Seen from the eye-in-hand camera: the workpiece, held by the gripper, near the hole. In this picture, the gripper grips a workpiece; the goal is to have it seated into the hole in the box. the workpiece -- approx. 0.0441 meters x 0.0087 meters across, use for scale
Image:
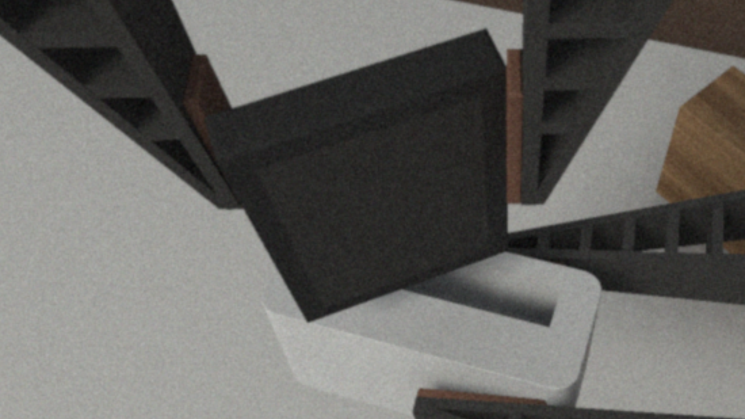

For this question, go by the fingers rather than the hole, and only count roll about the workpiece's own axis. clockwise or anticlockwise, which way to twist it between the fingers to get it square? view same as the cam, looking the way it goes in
clockwise
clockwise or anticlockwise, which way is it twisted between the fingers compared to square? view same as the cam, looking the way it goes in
anticlockwise
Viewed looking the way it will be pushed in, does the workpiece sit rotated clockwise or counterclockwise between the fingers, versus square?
counterclockwise
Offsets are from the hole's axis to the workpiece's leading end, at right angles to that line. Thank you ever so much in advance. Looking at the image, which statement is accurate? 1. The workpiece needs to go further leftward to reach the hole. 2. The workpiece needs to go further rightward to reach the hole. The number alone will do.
2
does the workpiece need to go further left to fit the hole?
no
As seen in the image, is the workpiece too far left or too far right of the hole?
Too far left
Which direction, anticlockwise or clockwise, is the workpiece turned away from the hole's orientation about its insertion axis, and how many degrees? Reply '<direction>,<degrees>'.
anticlockwise,38
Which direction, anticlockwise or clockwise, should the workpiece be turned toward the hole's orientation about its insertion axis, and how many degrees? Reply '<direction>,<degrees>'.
clockwise,38
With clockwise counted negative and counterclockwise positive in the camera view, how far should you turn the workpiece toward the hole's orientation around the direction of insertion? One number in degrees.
-38°
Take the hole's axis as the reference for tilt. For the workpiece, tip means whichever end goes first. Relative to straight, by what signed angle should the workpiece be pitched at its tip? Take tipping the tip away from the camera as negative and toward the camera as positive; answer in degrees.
+8°
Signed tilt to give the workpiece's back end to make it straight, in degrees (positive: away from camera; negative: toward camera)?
+8°
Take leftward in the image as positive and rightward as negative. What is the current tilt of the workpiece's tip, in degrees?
-2°
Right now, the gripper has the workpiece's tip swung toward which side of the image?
Right
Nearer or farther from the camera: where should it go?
farther
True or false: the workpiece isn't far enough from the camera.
True
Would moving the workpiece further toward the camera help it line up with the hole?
No
